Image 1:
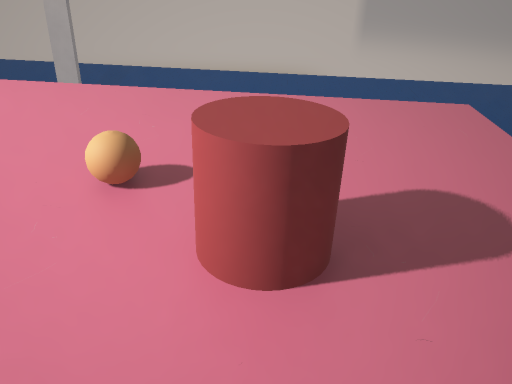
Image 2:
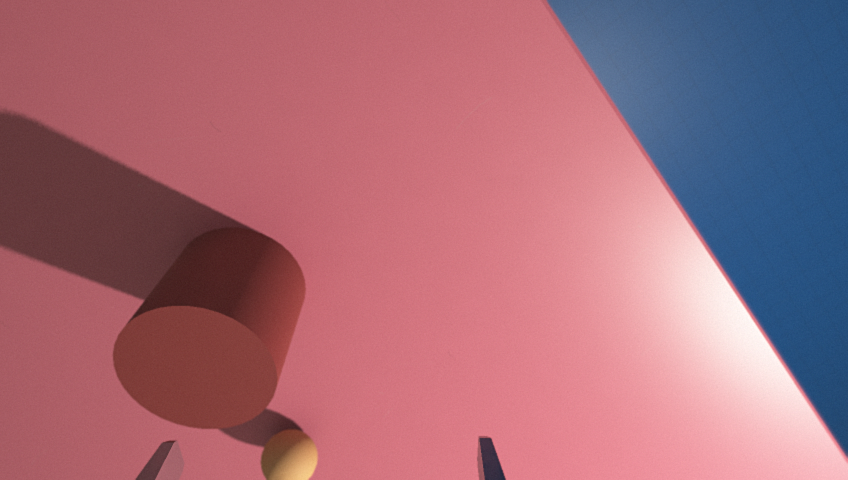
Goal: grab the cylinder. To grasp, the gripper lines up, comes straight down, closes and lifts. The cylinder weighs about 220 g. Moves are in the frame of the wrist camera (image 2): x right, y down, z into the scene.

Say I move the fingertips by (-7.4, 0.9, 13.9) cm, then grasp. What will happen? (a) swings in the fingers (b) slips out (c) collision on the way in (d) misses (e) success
b

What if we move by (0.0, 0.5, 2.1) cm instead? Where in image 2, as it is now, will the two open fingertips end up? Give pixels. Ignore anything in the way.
(211, 440) and (471, 436)

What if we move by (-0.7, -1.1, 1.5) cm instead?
(178, 396) and (447, 392)
